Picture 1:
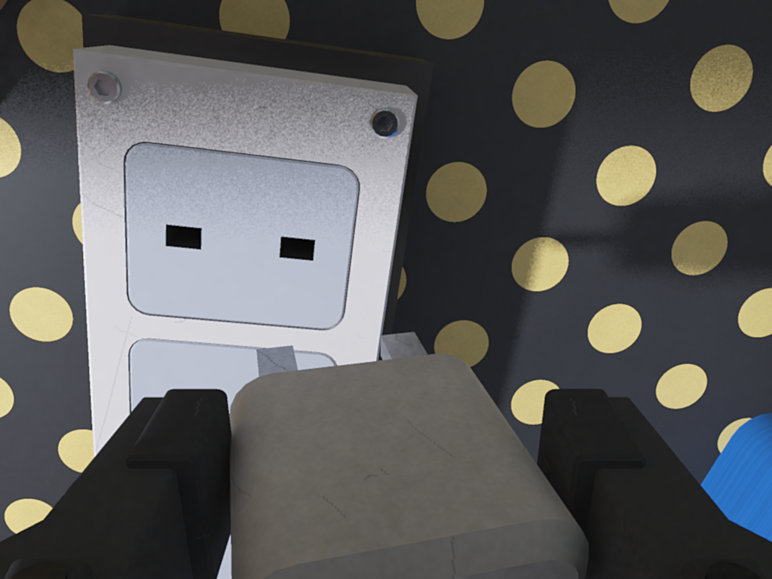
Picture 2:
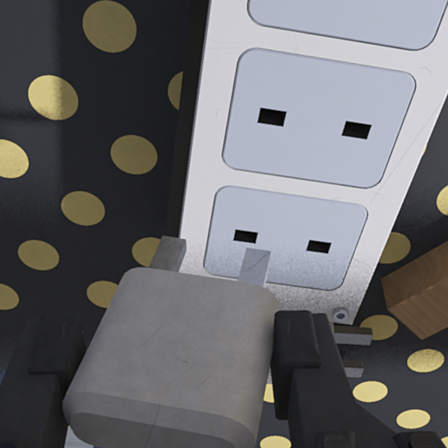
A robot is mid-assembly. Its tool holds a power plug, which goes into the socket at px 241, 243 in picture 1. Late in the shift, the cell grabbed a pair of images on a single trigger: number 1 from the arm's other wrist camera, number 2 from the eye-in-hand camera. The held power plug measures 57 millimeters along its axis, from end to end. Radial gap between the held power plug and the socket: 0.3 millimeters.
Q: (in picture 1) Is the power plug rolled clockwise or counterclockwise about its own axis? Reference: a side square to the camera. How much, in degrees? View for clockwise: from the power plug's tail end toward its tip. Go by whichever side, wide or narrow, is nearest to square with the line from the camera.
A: clockwise, 14.3°

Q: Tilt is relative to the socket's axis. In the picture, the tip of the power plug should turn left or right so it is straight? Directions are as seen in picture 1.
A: right

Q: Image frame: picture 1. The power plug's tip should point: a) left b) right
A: b

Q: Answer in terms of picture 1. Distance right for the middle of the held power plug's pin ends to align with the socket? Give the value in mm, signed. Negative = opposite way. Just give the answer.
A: -21

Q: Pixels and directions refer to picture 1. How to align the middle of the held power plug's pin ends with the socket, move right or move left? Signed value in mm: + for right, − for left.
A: -21

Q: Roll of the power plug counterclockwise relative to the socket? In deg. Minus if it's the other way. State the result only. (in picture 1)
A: 7.7

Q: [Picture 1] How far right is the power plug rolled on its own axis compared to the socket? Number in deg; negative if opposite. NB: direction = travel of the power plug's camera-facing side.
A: -7.7

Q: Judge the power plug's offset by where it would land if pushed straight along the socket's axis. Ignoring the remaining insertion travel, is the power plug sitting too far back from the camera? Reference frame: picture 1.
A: Yes.
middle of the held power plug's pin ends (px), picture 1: (337, 348)
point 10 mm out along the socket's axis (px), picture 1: (233, 260)
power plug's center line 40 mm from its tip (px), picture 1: (389, 505)
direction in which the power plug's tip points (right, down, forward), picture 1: [-0.23, -0.40, 0.89]
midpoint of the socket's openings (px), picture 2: (282, 241)
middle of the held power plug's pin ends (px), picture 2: (216, 248)
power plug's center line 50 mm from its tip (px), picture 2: (162, 412)
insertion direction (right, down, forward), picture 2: [0.03, -0.63, 0.78]
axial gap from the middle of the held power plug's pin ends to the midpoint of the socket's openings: 19 mm
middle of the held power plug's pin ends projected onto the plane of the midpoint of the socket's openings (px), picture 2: (220, 202)
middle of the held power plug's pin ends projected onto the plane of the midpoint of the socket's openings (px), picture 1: (336, 304)
